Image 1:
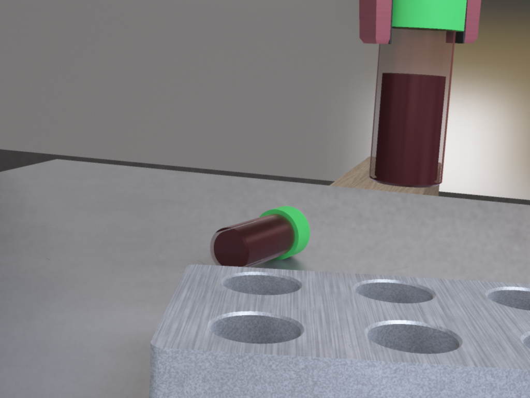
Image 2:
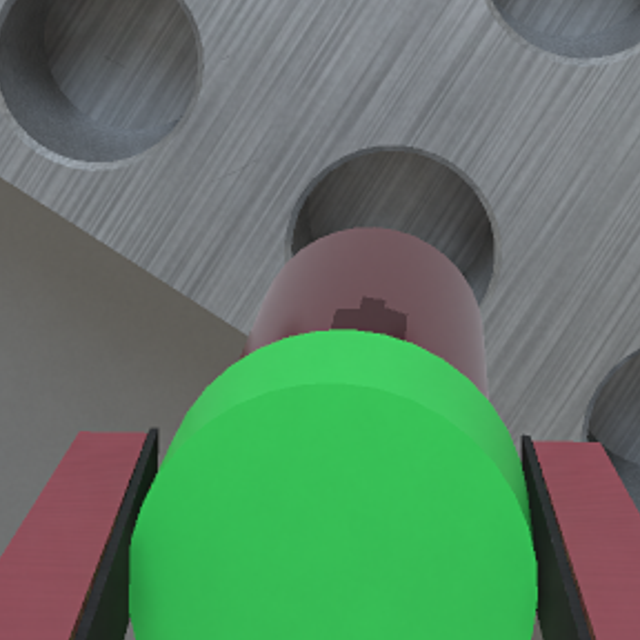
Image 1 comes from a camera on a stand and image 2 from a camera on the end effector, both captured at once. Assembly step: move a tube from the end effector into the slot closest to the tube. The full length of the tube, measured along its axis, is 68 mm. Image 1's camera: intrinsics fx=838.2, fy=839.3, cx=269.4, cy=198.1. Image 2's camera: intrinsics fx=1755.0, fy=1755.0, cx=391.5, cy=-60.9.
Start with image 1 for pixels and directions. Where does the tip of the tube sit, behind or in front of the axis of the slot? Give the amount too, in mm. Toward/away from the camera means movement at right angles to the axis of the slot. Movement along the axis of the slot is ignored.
1 mm behind
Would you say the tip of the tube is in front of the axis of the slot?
No
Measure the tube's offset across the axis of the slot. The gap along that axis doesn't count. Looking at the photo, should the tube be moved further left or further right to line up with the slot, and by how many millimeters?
Further left, 1 mm
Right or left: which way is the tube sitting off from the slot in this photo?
right
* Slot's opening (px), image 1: (394, 290)
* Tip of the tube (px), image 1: (405, 181)
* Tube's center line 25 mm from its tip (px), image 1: (410, 111)
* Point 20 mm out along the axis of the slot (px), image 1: (398, 237)
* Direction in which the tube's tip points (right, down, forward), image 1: [-0.05, 0.98, 0.18]
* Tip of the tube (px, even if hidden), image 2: (370, 337)
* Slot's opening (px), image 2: (392, 253)
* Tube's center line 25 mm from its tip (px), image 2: (359, 406)
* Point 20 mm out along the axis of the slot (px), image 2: (387, 289)
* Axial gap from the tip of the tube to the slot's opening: 40 mm
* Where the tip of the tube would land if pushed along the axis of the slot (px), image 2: (383, 257)
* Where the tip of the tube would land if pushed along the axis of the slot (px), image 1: (395, 289)
